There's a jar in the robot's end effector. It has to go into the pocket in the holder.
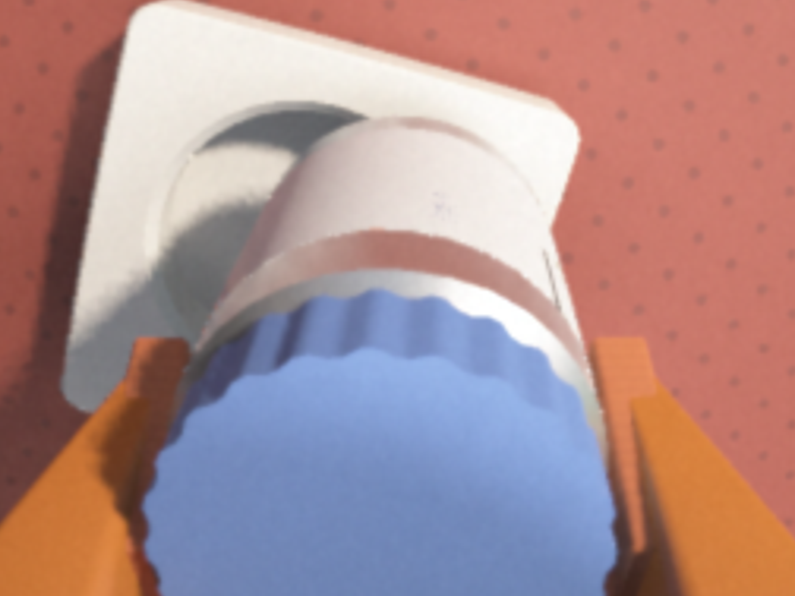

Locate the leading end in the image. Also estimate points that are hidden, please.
(404,254)
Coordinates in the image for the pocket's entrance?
(298,256)
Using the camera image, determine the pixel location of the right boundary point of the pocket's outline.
(442,273)
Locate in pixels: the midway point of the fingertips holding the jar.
(389,383)
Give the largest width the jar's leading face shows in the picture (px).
265 px
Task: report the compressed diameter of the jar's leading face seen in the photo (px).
244 px
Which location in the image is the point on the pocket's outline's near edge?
(313,113)
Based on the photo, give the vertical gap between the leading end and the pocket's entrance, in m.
0.0097 m
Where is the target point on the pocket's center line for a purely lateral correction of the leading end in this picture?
(292,275)
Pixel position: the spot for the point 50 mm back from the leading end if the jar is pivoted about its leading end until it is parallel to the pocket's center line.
(410,396)
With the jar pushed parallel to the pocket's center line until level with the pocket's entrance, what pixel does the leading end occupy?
(403,236)
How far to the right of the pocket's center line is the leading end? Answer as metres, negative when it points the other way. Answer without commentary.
0.0173
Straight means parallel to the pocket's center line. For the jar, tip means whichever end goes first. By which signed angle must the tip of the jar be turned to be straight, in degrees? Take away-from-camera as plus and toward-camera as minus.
+4°
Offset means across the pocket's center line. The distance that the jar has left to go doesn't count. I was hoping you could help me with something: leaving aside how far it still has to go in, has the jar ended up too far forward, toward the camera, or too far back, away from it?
forward
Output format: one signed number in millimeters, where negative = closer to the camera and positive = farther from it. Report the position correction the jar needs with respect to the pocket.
5.8
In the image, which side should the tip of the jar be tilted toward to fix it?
Left
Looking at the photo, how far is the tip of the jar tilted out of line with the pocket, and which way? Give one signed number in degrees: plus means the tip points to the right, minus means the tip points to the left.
2°
